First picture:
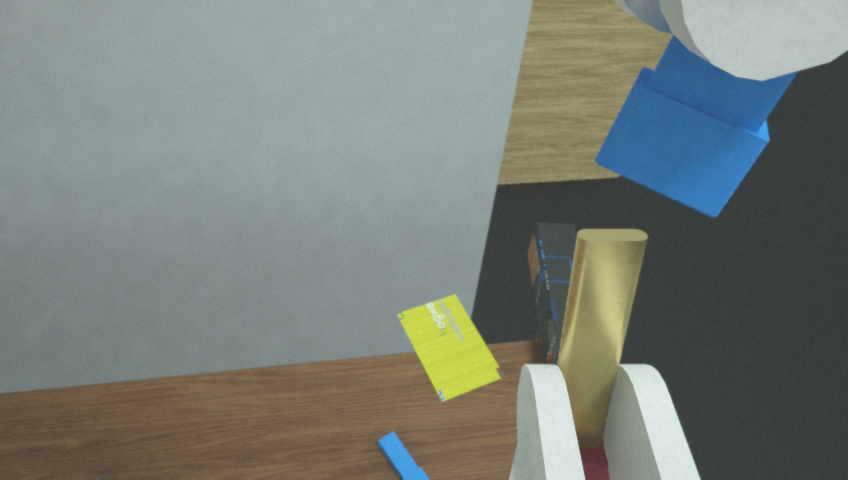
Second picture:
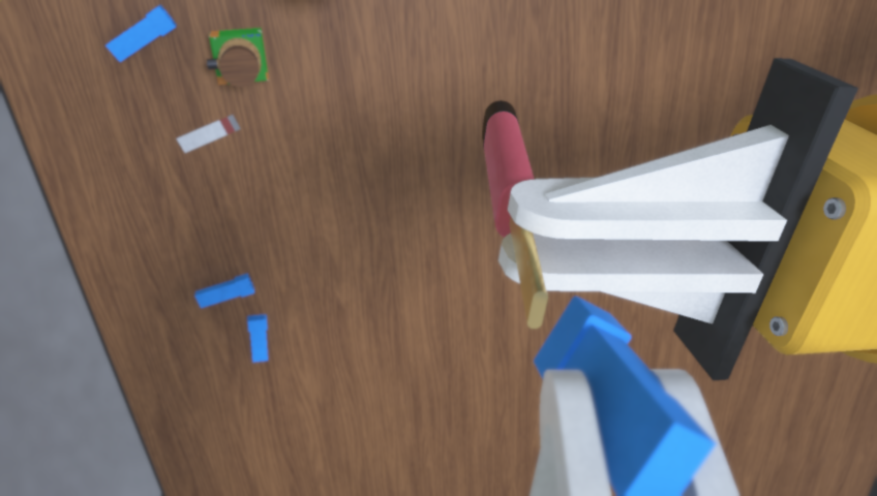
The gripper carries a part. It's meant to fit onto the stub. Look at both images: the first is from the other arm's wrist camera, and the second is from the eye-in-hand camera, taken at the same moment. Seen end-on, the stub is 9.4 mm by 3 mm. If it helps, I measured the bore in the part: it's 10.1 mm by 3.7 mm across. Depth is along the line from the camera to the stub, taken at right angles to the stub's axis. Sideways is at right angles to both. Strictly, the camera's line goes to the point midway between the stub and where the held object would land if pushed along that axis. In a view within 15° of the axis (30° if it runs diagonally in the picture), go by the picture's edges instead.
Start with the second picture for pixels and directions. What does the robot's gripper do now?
Swing the part's back end 9.1° left and 14.2° farther from the camera, pivoting on its leading end. Twist it 23.8° counterclockwise, as seen from its back end. Shift the part 5 mm left and 1 mm farther from the camera. Then guide it straight on.
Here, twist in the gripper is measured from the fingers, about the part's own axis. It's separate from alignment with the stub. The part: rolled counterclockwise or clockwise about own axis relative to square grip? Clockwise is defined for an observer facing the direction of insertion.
Clockwise
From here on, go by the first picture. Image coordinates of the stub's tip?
(612, 234)
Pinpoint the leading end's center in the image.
(656, 177)
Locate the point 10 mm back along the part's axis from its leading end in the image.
(701, 102)
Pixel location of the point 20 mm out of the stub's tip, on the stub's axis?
(639, 91)
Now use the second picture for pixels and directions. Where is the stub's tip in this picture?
(537, 310)
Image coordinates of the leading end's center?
(571, 338)
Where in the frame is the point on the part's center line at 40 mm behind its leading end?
(660, 463)
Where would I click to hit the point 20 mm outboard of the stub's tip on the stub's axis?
(552, 379)
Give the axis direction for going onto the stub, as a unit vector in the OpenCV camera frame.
[0.01, -0.51, 0.86]
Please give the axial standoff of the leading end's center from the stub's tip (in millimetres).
11 mm
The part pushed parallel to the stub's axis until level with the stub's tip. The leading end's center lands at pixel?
(562, 303)
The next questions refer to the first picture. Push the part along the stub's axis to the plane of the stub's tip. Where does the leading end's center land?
(639, 253)
